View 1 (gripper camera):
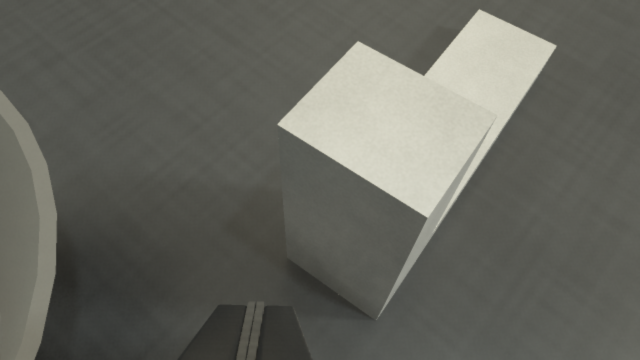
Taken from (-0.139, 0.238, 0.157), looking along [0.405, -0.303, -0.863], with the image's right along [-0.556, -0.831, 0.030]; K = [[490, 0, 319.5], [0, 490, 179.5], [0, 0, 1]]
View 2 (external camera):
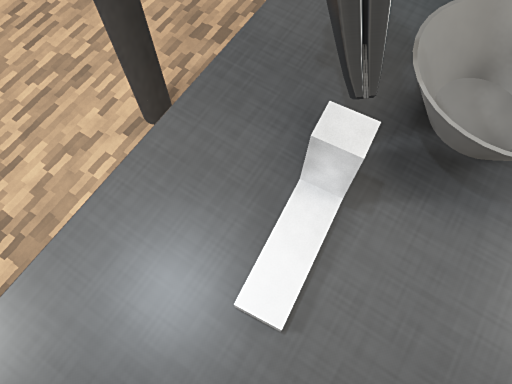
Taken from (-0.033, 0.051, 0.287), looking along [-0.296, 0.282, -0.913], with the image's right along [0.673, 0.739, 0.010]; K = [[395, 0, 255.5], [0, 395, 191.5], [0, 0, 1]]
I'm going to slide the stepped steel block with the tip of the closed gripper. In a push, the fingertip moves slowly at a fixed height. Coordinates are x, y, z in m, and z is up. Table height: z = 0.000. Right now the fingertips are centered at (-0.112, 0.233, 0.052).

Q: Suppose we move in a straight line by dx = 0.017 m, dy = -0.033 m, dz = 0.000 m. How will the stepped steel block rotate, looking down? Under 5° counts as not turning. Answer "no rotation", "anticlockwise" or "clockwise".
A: no rotation

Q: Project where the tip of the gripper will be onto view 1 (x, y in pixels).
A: (338, 190)

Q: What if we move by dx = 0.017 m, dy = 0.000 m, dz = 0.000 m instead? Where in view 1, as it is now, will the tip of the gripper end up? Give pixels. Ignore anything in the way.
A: (219, 264)
